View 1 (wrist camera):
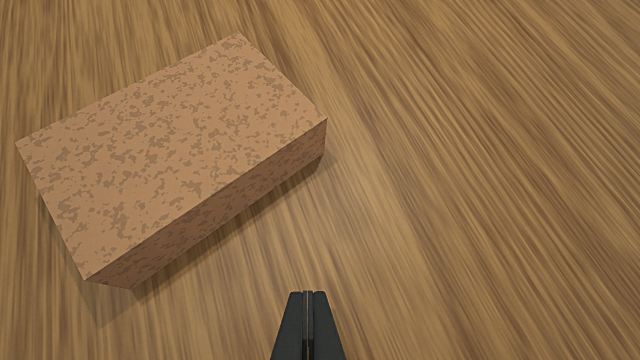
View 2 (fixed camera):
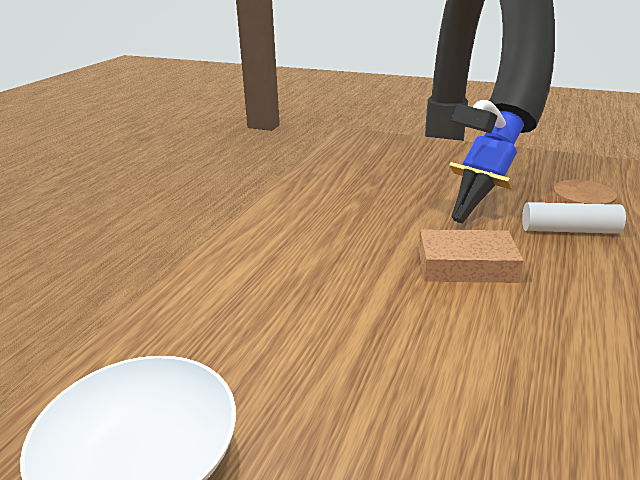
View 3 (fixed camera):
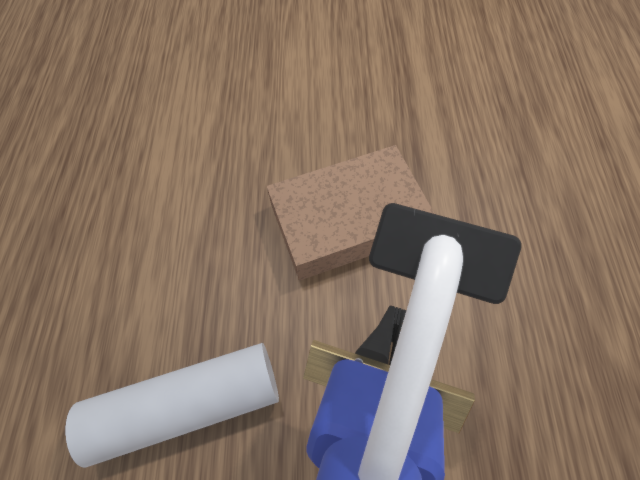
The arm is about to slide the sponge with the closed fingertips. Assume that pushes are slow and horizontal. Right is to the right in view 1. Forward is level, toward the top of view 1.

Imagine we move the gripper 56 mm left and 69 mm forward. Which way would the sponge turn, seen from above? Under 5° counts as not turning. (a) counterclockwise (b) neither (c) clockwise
b
